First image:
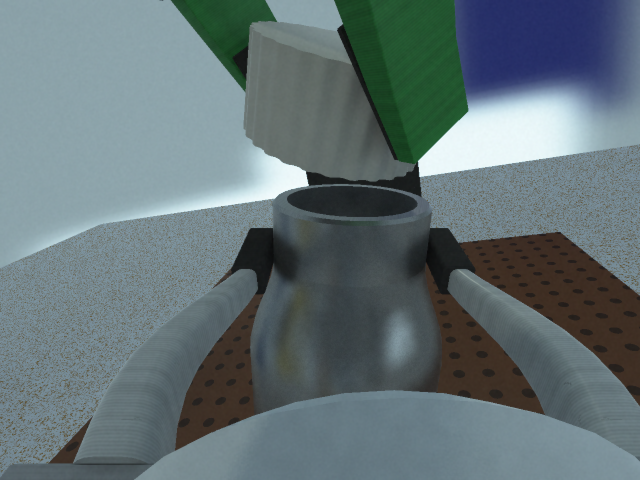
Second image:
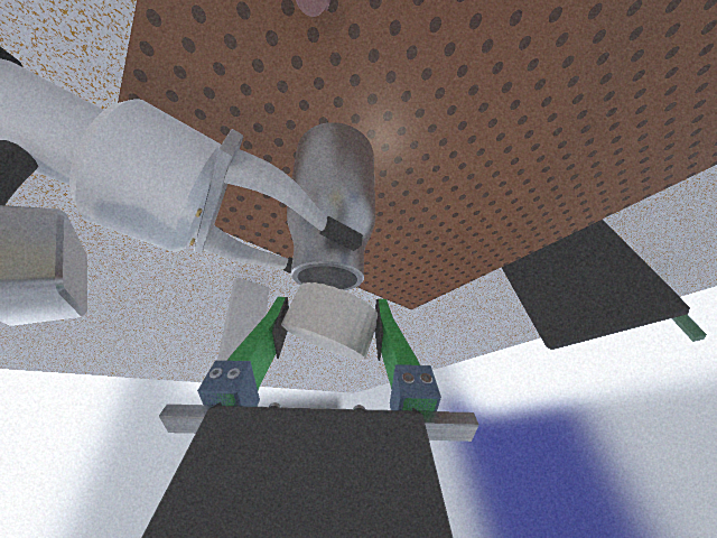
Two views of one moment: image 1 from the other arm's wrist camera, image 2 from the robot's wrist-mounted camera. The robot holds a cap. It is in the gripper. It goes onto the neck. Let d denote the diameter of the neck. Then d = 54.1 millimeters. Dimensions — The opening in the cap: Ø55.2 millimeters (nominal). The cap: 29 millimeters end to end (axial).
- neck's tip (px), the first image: (351,199)
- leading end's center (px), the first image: (332,139)
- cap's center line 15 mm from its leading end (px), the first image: (341,93)
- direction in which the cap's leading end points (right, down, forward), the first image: [-0.20, 0.79, 0.58]
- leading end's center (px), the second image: (338,303)
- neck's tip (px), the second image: (327,279)
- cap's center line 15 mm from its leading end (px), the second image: (330,323)
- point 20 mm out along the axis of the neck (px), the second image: (326,305)
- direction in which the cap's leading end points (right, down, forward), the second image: [0.35, -0.84, 0.42]
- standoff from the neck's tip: 19.2 mm
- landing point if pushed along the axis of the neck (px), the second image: (339,278)
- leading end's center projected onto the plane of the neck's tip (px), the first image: (330,194)
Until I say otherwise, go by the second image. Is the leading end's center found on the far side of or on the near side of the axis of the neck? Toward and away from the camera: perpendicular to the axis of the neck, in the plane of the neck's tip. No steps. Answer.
near side
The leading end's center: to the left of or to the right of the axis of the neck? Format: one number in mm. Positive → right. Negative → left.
+8.7
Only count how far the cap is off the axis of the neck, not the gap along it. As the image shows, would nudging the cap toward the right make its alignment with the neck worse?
Yes
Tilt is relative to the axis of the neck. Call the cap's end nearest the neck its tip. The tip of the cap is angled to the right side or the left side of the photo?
It is angled to the right side.
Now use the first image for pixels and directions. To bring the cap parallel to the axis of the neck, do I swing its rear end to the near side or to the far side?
far side
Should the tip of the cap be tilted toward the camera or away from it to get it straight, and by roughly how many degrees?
Toward the camera, 16°
